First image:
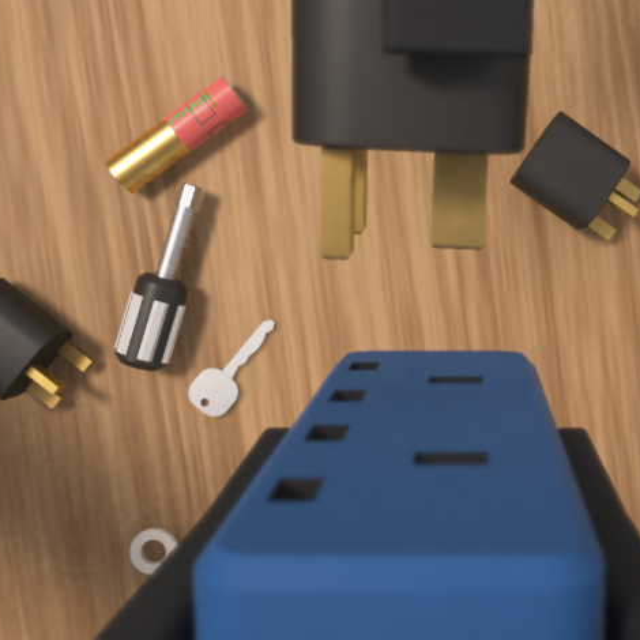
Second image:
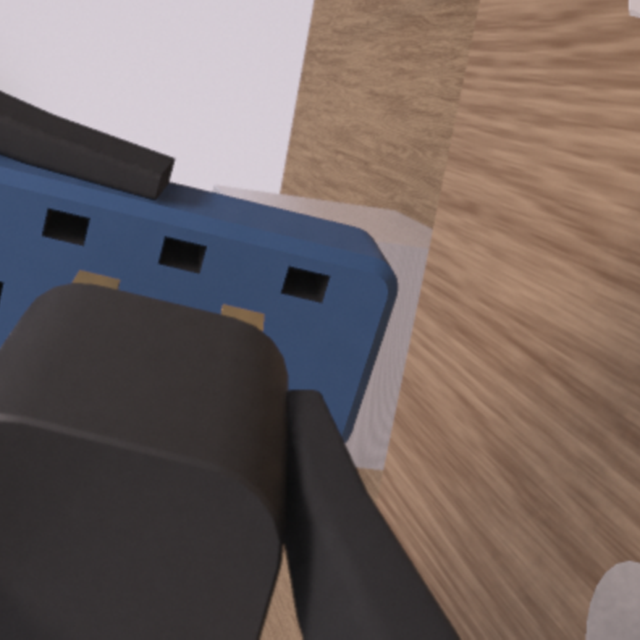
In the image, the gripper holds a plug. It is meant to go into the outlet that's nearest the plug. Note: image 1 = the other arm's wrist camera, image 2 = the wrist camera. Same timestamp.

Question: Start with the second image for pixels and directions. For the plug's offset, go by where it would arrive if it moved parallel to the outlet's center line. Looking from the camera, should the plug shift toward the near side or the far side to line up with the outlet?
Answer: Far side

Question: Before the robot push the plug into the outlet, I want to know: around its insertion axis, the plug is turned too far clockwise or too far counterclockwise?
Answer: Too far counterclockwise

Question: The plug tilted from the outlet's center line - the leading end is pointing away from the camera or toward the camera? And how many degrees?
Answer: Toward, 1°

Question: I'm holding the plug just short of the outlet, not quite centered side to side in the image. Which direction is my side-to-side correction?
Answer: Rightward.
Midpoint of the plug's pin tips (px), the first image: [407, 245]
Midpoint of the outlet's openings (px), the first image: [412, 379]
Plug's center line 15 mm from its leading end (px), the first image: [410, 145]
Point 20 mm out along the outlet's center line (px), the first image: [410, 263]
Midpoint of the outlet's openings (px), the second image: [230, 319]
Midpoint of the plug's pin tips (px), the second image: [156, 359]
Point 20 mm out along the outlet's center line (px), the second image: [235, 364]
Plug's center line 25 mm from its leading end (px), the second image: [131, 437]
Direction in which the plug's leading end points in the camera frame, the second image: [0.13, -0.31, 0.94]
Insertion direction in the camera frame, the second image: [0.03, -0.29, 0.96]
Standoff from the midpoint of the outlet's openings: 0.024 m
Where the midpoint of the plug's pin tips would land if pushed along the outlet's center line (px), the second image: [160, 305]
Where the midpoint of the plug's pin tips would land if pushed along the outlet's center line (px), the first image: [409, 397]
